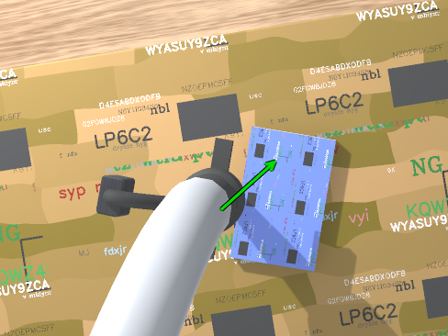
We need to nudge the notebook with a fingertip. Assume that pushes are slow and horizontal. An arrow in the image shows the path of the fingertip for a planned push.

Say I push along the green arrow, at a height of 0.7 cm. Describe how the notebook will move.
It slides, and turns clockwise by about 20° (seen from above).
